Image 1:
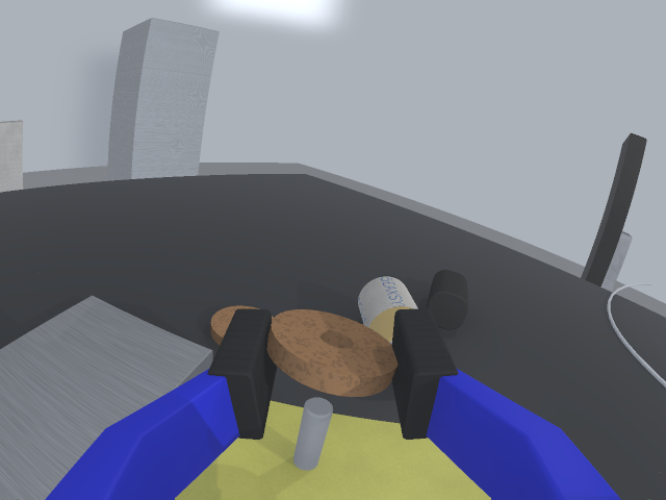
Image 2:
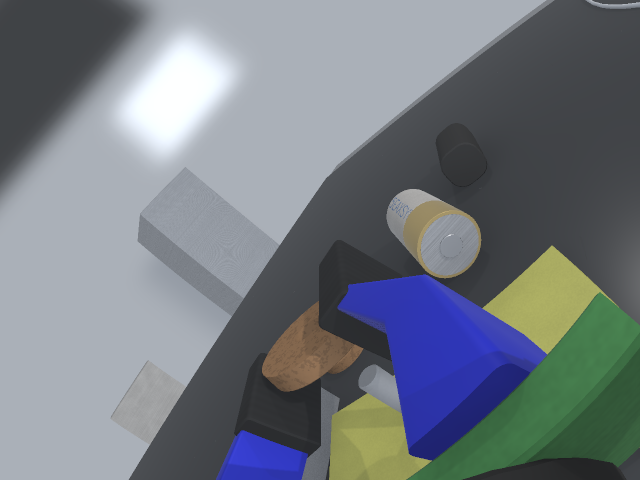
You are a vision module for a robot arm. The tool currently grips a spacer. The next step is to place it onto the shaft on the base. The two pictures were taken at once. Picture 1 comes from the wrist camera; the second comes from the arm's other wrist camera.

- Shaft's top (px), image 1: (319, 406)
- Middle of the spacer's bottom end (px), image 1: (329, 358)
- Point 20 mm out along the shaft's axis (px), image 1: (330, 358)
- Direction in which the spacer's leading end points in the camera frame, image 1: [-0.29, 0.94, 0.19]
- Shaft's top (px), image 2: (367, 375)
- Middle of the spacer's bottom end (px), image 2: (321, 344)
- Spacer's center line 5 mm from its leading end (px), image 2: (310, 333)
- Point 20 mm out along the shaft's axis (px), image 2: (320, 344)
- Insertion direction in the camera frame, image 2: [0.75, 0.63, 0.23]
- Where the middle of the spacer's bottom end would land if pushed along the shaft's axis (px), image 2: (366, 374)
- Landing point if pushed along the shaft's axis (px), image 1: (318, 404)

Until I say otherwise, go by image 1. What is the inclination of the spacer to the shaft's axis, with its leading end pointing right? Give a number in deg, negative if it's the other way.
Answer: -5

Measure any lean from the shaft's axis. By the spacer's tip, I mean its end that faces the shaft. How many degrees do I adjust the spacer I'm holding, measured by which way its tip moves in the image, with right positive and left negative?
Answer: 5°

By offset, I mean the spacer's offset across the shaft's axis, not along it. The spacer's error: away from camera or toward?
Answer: Away from the camera.

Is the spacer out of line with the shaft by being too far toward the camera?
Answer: No

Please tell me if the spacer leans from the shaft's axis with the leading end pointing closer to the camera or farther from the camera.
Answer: Closer

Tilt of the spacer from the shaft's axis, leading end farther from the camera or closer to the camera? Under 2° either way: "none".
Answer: Closer
